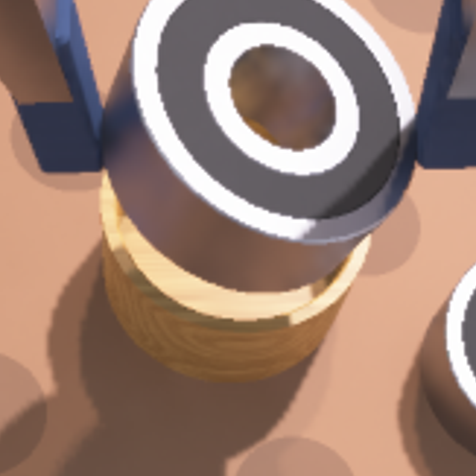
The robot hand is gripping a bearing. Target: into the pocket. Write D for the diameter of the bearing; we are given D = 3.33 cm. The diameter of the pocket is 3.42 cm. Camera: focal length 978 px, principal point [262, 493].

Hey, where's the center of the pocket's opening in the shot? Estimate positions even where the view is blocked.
[238, 206]
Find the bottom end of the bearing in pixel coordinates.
[239, 162]
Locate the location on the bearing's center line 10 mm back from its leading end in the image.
[273, 112]
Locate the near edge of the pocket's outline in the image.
[216, 315]
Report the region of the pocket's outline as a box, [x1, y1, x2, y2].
[116, 101, 357, 317]
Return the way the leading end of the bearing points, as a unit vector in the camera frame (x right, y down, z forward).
[-0.39, 0.23, 0.89]
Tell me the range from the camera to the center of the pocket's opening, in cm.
14.4 cm
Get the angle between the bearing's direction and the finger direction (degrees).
22.9 degrees
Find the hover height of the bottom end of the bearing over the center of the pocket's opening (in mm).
22 mm
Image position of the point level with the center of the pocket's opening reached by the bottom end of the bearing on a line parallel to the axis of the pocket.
[222, 251]
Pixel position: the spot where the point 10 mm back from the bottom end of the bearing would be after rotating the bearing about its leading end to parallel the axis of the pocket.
[250, 109]
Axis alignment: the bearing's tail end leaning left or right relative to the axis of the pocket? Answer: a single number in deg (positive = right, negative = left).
14.6
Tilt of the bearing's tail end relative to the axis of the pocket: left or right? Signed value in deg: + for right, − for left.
14.6
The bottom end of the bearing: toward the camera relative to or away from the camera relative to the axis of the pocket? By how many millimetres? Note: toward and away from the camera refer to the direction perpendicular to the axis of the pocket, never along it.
Toward, 7 mm
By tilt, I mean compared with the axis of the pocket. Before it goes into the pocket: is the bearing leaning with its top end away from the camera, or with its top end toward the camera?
away
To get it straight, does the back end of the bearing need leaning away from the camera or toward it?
Toward the camera
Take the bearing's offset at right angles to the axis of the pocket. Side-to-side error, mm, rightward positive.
-1 mm
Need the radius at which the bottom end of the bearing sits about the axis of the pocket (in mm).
8 mm
